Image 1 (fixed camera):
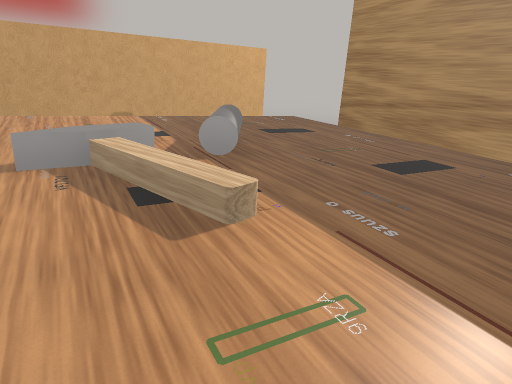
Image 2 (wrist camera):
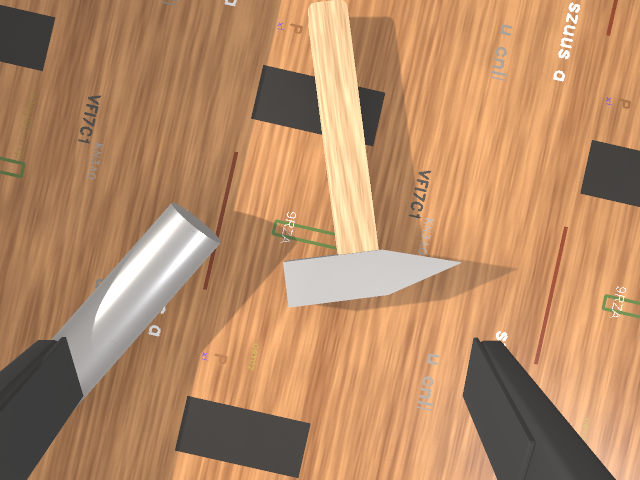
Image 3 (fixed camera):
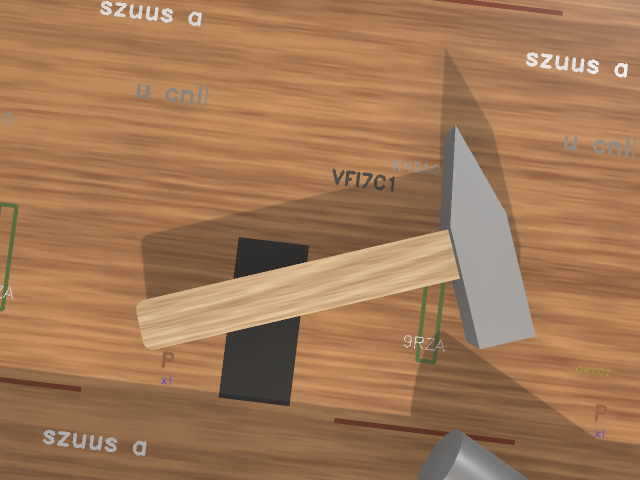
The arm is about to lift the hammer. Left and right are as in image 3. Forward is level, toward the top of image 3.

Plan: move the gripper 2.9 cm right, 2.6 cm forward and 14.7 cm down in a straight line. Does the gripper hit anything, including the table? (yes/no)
no
